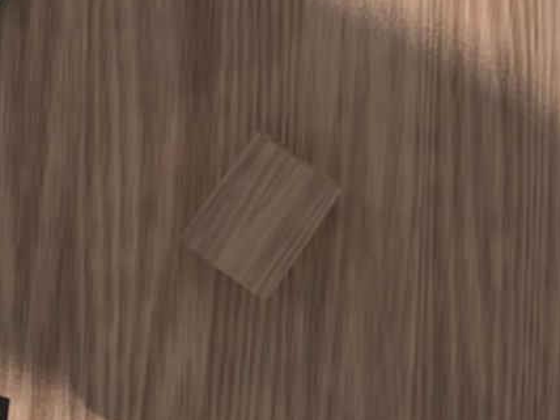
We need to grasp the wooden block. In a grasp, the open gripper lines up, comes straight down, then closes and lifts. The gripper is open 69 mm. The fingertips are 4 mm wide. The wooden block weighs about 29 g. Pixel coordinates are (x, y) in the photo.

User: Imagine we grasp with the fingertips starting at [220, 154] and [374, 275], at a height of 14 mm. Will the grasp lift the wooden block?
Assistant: Yes
